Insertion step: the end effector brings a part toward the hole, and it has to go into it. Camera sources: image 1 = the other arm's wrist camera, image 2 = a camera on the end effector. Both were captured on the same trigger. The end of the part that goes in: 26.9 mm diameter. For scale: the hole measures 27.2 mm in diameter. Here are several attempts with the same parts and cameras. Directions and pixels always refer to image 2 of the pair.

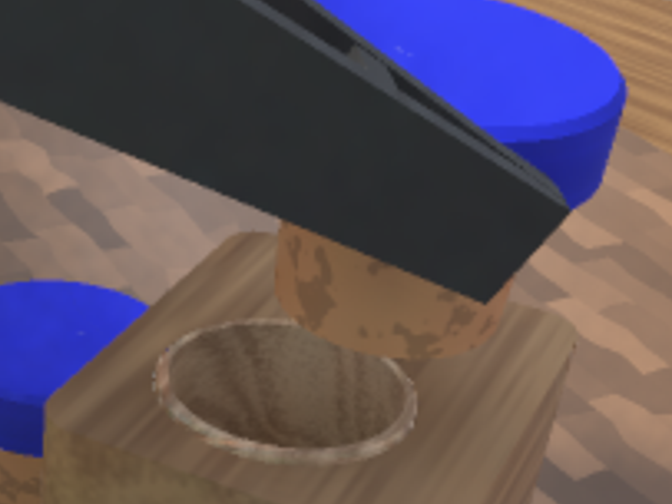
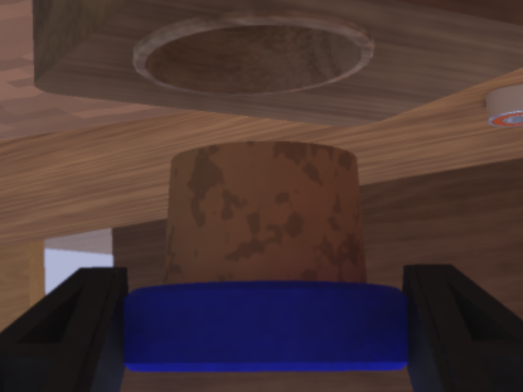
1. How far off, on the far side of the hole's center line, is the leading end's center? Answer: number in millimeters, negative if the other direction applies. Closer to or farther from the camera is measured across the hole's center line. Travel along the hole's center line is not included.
10.0
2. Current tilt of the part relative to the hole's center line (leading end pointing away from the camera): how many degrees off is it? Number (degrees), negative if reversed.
0
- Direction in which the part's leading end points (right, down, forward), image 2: [-0.01, -1.00, 0.08]

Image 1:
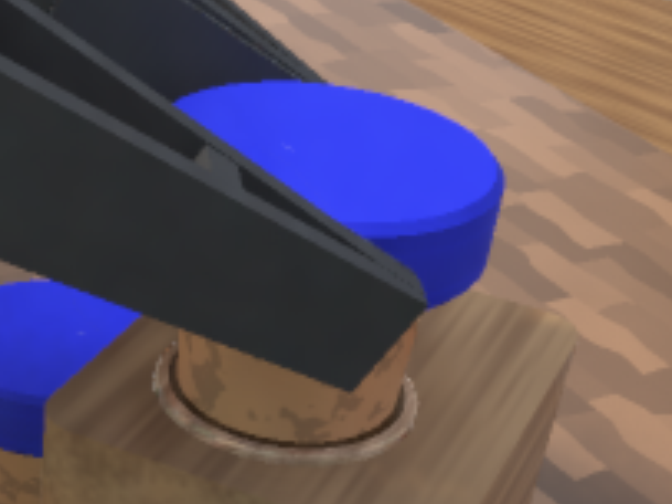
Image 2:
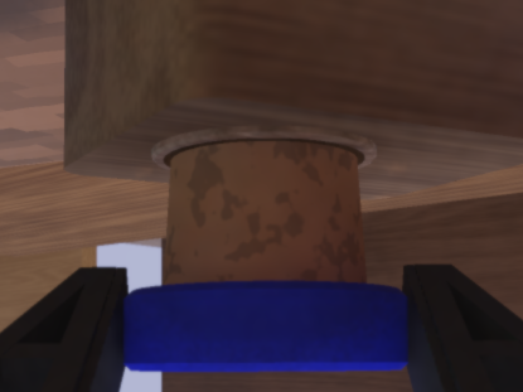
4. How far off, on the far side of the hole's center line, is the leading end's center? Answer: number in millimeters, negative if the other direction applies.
0.0
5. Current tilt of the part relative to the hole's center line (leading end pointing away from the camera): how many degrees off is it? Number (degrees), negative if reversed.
0
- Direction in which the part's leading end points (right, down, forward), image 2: [-0.01, -1.00, 0.08]

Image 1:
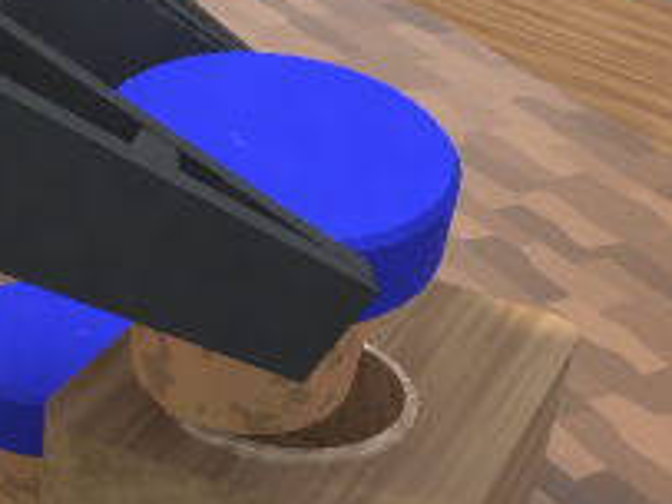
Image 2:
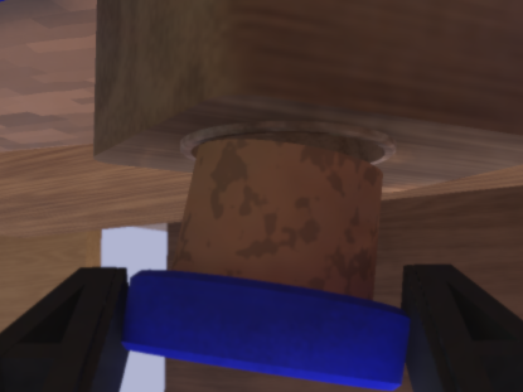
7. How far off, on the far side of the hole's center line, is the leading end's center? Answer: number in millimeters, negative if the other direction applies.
-5.4
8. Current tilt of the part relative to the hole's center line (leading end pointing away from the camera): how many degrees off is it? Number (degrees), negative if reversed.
1
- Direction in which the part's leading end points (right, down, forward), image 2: [0.15, -0.99, 0.06]

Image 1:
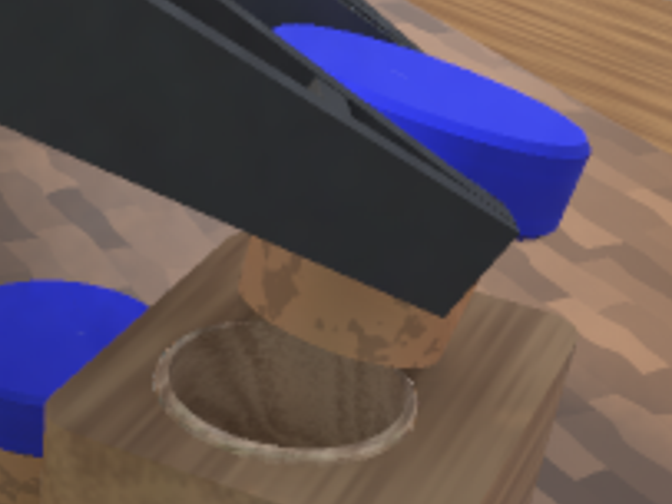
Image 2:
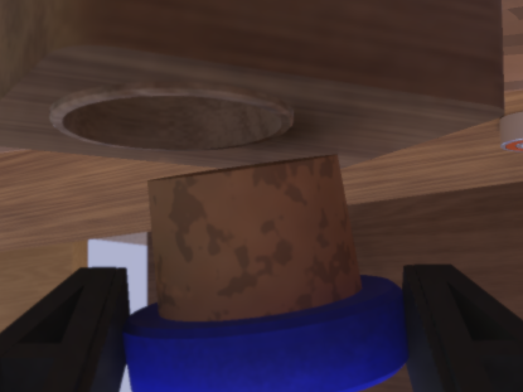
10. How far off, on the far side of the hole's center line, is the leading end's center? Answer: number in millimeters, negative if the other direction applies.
6.3
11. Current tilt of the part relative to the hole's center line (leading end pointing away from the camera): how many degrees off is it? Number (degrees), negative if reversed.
-12
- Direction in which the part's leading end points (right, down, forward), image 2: [-0.14, -0.98, -0.14]

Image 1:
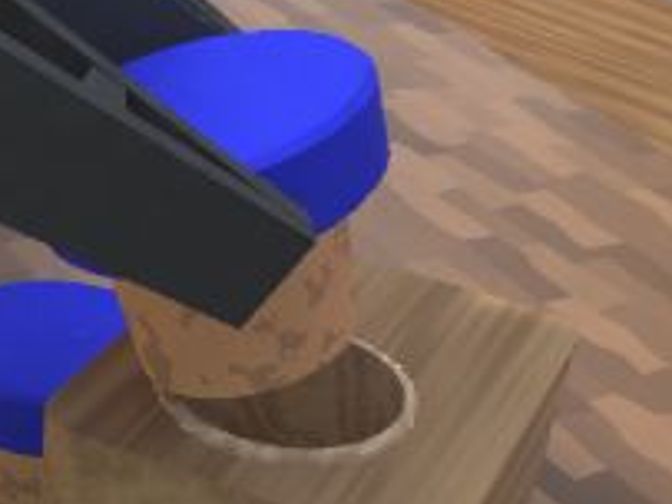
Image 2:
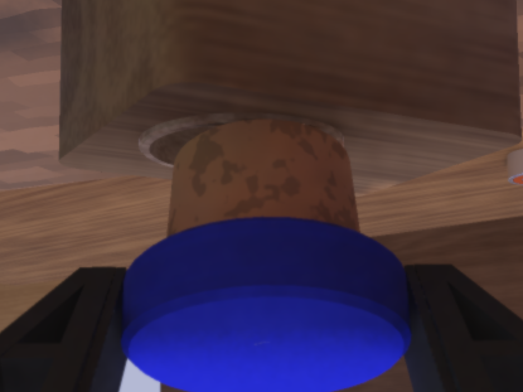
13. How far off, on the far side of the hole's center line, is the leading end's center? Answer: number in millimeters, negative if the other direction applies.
-4.6
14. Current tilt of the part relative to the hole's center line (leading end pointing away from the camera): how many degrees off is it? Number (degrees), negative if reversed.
19
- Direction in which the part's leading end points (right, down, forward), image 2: [-0.01, -0.90, 0.43]
